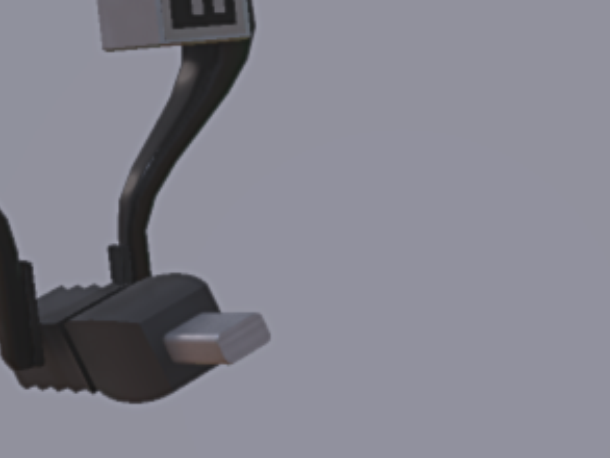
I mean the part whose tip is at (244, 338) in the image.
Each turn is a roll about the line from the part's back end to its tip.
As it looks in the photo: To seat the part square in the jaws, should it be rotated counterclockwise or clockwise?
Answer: Clockwise

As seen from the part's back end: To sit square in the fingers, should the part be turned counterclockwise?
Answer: Yes
